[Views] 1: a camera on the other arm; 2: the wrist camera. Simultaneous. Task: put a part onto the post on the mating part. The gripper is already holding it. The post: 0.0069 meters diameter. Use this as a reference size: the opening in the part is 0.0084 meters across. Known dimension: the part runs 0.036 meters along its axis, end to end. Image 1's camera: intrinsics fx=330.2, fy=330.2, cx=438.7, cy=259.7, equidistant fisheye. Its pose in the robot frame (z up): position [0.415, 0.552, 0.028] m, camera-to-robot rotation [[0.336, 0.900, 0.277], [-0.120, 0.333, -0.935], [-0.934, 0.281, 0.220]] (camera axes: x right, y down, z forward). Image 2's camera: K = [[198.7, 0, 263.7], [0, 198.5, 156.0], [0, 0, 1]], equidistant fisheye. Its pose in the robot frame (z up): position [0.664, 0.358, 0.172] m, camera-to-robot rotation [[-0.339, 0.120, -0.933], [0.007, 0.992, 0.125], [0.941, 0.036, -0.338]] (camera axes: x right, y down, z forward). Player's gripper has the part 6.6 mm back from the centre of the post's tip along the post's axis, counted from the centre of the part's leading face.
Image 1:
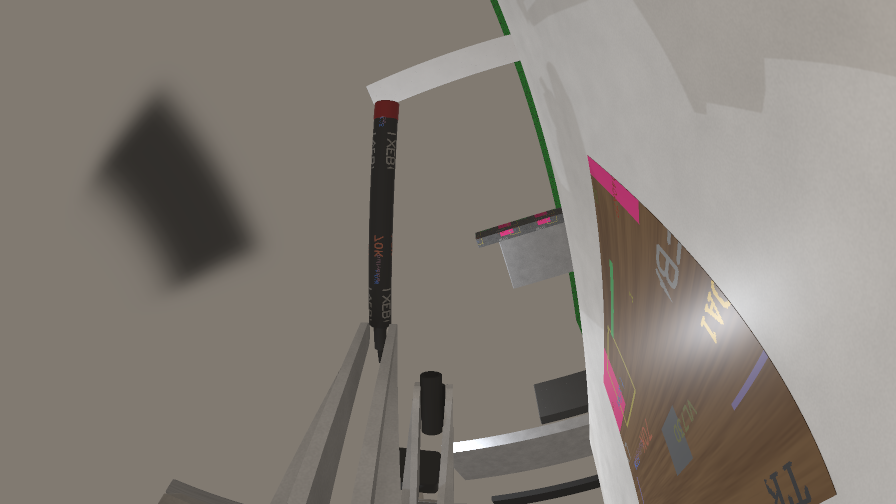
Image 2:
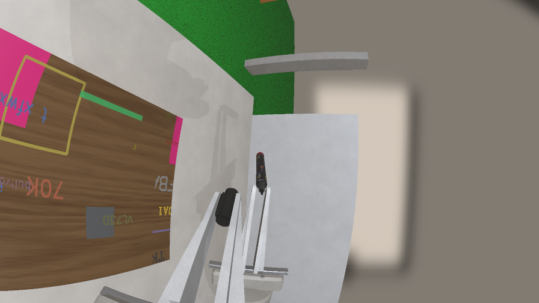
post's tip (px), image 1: [380, 362]
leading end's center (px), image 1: [430, 374]
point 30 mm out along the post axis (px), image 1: [382, 406]
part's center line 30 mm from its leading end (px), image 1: [431, 422]
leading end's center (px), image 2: [231, 193]
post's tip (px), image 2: [262, 194]
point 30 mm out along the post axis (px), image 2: [262, 211]
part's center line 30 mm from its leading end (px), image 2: [224, 216]
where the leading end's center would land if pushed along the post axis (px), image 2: [232, 189]
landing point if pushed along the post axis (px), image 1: [431, 364]
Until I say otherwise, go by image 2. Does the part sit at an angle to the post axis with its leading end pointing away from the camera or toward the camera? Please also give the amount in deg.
toward, 11°
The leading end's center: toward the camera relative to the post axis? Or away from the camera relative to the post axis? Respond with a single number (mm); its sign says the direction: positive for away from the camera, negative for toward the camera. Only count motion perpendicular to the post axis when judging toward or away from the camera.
-1
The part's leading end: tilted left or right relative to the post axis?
right
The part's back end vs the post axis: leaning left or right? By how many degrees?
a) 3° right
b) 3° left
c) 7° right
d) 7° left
b
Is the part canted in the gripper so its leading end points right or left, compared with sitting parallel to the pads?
right
